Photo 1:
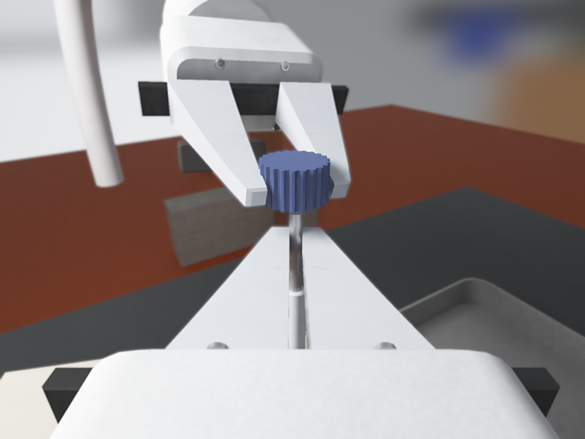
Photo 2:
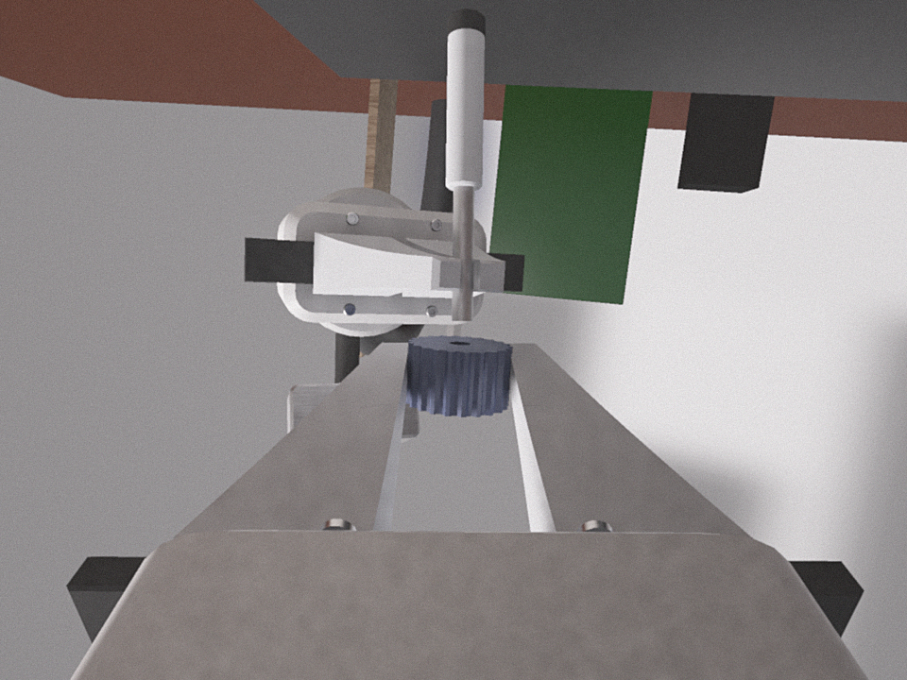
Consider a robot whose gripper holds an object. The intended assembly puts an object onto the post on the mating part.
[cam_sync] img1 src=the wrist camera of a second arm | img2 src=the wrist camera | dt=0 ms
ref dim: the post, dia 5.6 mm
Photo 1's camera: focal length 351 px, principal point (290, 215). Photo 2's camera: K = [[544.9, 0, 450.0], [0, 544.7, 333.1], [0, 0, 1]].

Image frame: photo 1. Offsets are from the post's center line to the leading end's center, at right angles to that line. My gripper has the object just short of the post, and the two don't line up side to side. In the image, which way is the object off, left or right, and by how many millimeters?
Left, 0.8 mm
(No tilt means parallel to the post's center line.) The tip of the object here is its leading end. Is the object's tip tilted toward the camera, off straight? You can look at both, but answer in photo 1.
No.
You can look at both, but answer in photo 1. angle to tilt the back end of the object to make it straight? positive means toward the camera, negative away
-7°
